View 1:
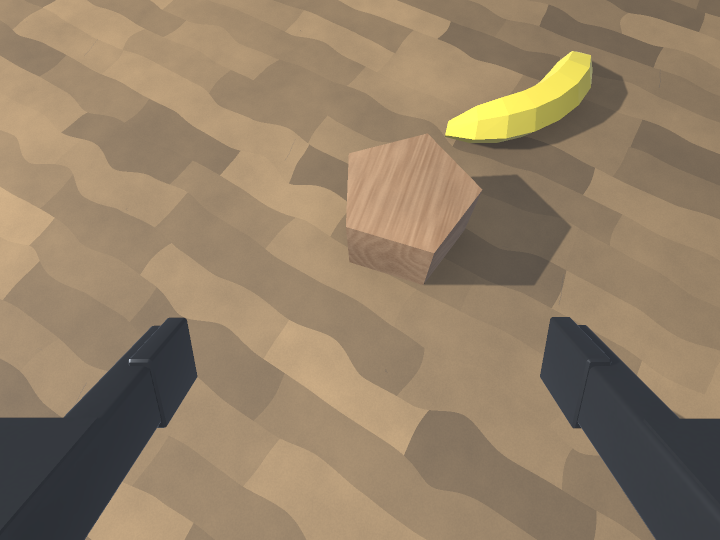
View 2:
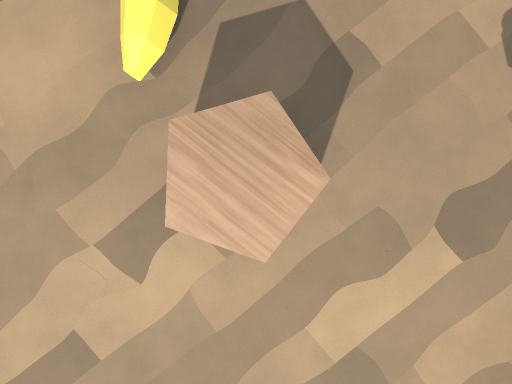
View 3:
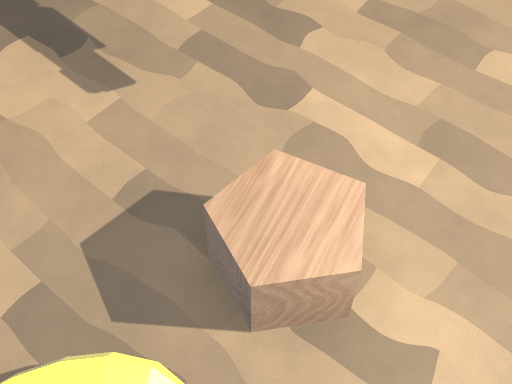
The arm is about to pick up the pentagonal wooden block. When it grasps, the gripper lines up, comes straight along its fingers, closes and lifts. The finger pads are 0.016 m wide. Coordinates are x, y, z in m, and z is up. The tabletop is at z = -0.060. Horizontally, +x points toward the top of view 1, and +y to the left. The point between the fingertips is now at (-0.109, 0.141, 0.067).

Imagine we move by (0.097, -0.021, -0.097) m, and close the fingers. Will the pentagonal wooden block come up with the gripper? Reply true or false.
true

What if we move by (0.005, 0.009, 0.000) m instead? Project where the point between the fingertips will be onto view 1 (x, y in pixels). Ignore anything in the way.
(335, 330)

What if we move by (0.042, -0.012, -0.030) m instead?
(397, 253)

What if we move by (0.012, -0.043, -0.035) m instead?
(489, 335)

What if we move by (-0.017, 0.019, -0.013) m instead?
(301, 417)
